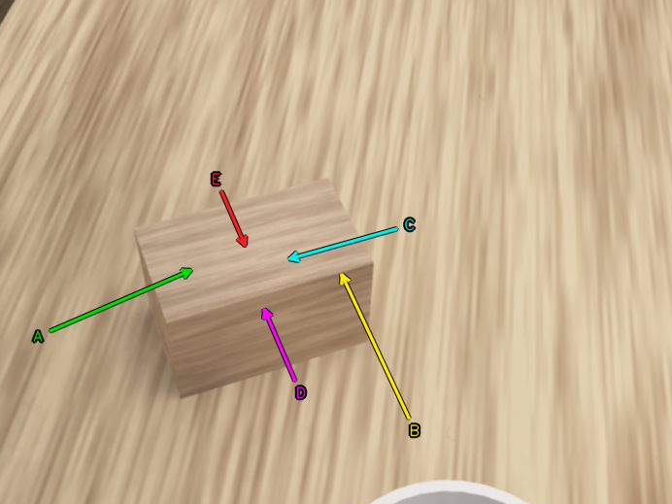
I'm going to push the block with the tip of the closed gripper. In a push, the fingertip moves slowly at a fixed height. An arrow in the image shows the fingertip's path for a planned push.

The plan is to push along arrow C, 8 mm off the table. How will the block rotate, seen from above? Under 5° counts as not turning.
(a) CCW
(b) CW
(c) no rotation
a
